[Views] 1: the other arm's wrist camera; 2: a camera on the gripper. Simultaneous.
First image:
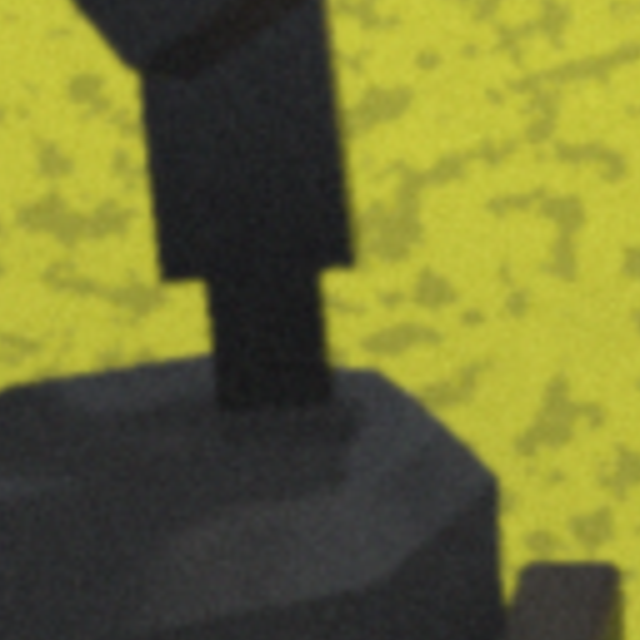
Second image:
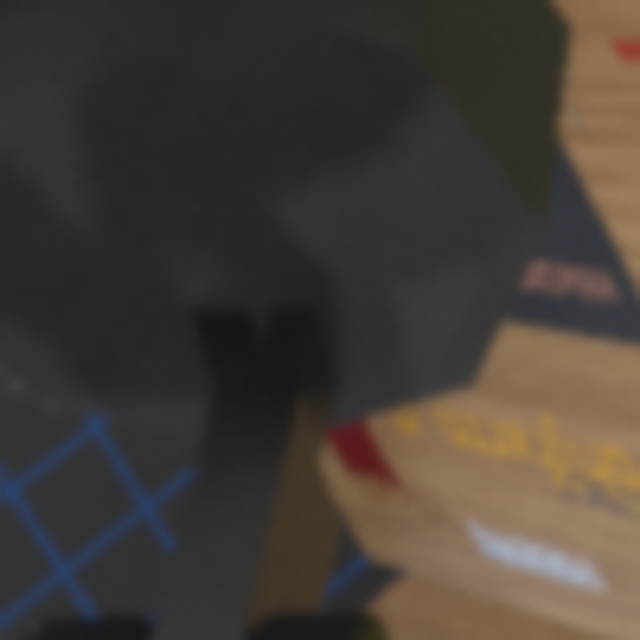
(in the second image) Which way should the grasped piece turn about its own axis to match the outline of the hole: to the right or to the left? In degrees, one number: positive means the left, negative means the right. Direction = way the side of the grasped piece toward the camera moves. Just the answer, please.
-2.4
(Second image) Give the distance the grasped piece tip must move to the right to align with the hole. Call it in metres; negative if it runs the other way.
-0.003
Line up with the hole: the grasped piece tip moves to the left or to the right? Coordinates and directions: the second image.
left
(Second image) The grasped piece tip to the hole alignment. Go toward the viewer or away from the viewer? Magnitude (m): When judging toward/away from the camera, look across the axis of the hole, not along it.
0.002 m away
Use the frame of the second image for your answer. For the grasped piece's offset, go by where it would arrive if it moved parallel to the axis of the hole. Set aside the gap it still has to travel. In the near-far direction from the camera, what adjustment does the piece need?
Move it farther from the camera.
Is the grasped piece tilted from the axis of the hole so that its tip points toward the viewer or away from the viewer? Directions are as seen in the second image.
away
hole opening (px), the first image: x=286, y=432
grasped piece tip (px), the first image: x=278, y=401
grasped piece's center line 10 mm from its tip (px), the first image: x=255, y=203
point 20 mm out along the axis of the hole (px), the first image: x=254, y=12
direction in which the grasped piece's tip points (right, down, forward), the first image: [0.06, 0.97, 0.24]
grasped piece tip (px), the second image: x=305, y=346
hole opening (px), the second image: x=232, y=354
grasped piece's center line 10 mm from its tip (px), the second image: x=264, y=517
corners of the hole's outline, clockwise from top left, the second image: x=190, y=309, x=250, y=309, x=273, y=397, x=215, y=397
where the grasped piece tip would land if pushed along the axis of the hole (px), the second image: x=306, y=342
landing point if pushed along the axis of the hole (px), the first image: x=278, y=406
